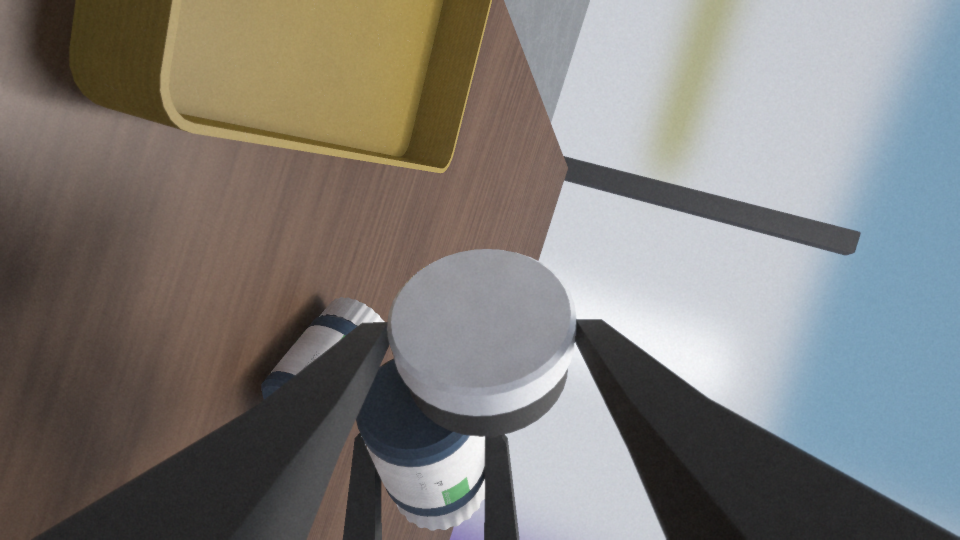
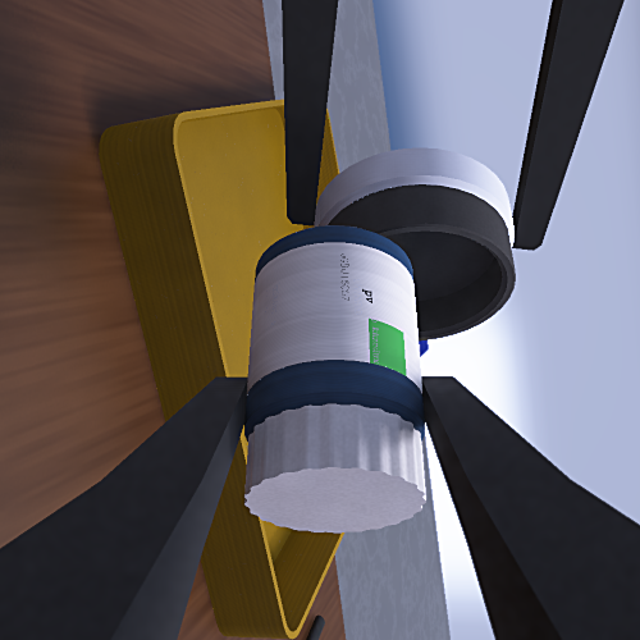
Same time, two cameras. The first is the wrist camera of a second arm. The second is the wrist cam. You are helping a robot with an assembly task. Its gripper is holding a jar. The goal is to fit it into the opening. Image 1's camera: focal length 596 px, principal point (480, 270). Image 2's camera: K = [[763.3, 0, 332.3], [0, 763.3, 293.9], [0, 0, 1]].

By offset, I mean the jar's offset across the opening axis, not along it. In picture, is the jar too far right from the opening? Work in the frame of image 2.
No

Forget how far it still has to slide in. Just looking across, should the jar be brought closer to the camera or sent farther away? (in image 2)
farther away
